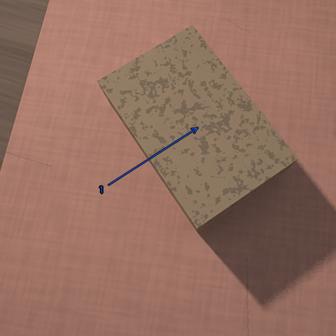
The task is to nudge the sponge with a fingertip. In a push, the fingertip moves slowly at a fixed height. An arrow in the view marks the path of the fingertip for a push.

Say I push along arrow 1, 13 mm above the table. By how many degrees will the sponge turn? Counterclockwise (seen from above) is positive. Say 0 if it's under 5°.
0

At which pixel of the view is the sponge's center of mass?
[194, 128]

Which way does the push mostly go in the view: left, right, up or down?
right

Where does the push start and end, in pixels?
From [108, 184] to [197, 128]
